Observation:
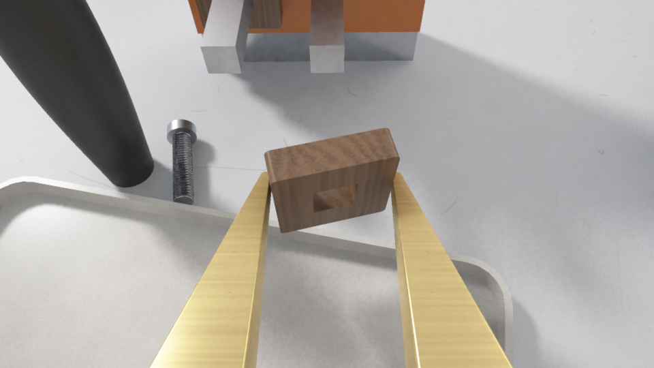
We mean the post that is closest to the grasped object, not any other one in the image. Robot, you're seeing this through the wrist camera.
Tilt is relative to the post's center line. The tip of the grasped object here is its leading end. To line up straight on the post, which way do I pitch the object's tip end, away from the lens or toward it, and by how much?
Away from the lens, 7°

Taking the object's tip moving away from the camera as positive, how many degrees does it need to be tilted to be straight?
7°

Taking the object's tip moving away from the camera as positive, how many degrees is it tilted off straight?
-7°

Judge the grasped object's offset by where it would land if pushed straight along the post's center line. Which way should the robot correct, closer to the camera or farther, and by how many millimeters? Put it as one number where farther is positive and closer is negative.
-2 mm

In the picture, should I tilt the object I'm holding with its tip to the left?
No
